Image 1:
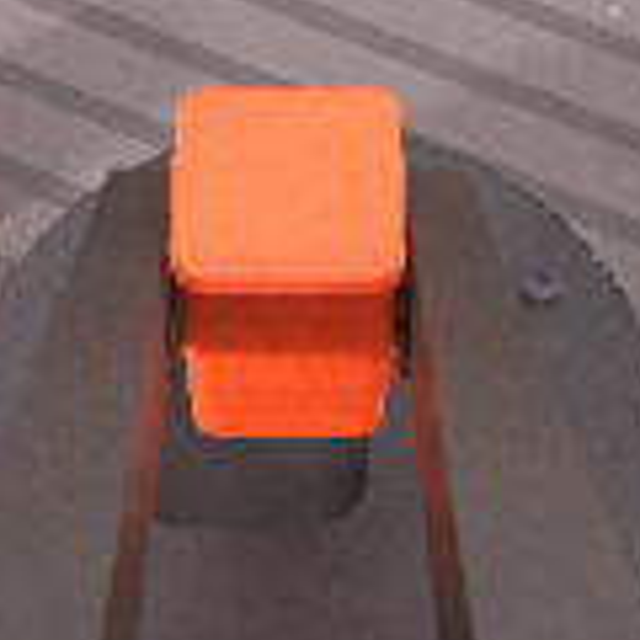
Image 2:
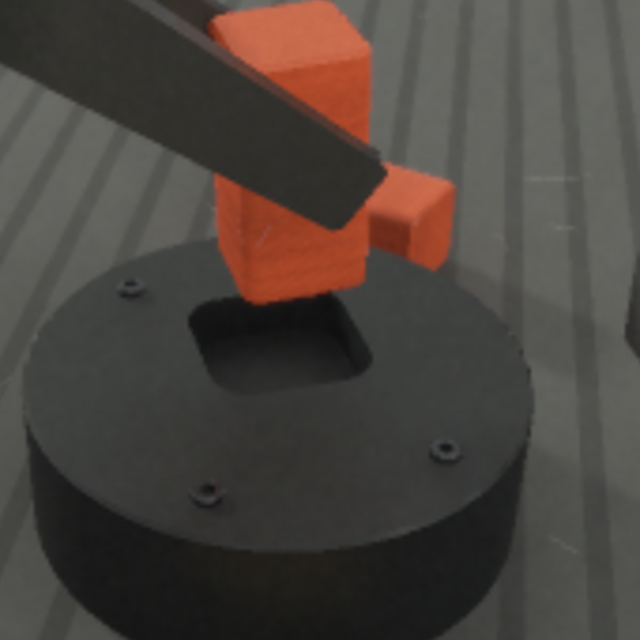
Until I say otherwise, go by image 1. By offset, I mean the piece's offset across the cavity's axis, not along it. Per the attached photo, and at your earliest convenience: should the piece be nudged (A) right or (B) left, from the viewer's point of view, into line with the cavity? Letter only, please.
B
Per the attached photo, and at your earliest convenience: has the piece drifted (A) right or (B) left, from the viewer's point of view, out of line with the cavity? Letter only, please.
A
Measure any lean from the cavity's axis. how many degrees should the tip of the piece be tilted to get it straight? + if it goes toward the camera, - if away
+2°
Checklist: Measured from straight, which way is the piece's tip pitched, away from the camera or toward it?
The tip is pitched 2° away from the camera.
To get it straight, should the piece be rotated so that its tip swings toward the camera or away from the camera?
Toward the camera
